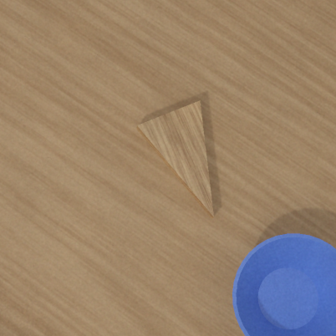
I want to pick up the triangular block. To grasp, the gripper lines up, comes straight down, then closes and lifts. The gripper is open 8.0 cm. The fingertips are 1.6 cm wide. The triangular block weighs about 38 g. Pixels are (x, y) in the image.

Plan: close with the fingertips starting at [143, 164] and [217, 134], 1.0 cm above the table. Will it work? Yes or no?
Yes
